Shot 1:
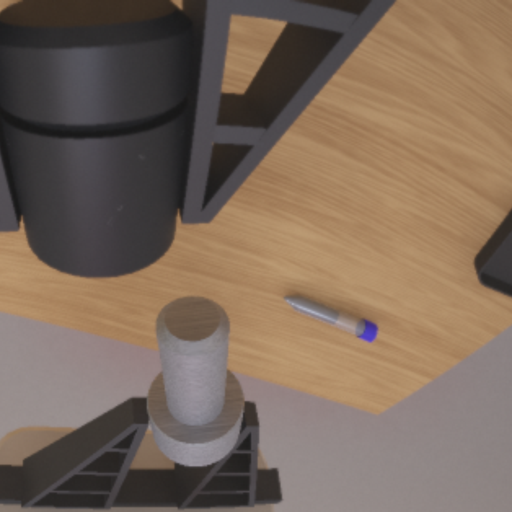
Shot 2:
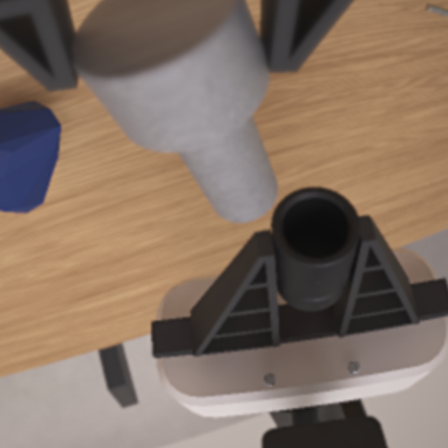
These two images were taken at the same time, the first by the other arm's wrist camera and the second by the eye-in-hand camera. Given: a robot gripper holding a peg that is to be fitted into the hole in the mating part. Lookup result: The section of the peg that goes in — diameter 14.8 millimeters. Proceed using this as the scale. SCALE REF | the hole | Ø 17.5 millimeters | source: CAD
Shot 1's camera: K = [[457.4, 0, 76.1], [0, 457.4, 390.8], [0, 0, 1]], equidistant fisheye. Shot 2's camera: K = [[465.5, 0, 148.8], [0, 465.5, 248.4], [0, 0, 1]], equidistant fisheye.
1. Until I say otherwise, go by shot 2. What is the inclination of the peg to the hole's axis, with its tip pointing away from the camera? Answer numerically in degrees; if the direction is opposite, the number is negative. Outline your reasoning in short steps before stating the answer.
Tip at (246, 196)
30 mm back along its center line: (199, 104)
If it were straight, that would be at (228, 96)
The difference has a component of 4.2 px nearer to the camera
At about 4.3 px/mm, that's 4.2 / 4.3 = 1.0 mm
Its tail end leans asin(1.0 / 30) = 2° that way, so its tip points further from the camera
So: 2
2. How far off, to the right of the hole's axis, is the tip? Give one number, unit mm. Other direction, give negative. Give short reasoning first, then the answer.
Tip at (246, 196), hole at (316, 224)
Gap along the axis ≈ 21.5 mm
Pushed straight in, it lands at (253, 242)
Its miss has a component of 63.1 px to the left
Scale that way ≈ 3.89 px/mm
Offset = 63.1 / 3.89 = 16.2 mm
So: -16.2
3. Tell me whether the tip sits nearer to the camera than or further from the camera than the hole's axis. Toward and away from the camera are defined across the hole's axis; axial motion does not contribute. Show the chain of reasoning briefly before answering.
Shot 2: tip at (246, 196), hole at (316, 224)
Shot 1: tip at (192, 318), hole at (100, 226)
Let g be the gap along the axis, d the offset away from shot 2's camera, and s the offset to the right in shot 2
s ≈ -16.2 mm
In shot 2 it looks 4.3 mm out along the axis: 0.5 g + 0.86 d + 0.12 s = 4.3
In shot 1 it looks 18.0 mm out along the axis: 0.76 g - 0.64 d + 0.1 s = 18.0
Solving: g = 21.4 mm, d = -5.2 mm
So: Nearer
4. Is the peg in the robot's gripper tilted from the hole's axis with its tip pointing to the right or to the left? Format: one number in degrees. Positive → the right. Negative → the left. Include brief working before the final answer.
Tip at (246, 196)
30 mm back along its center line: (199, 104)
If it were straight, that would be at (228, 96)
The difference has a component of 29.2 px to the left
At about 6.07 px/mm, that's 29.2 / 6.07 = 4.8 mm
Its tail end leans asin(4.8 / 30) = 9° that way, so its tip points to the right
So: 9
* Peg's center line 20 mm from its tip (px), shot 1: (194, 371)
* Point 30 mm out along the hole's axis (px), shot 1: (105, 335)
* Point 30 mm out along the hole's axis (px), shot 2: (321, 150)
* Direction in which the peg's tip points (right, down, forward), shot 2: [0.42, 0.41, 0.81]
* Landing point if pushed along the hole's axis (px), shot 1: (208, 235)
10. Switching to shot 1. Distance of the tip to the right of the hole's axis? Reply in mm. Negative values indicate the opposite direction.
17.0
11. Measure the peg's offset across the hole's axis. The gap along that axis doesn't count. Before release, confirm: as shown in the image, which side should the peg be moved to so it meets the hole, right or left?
Left
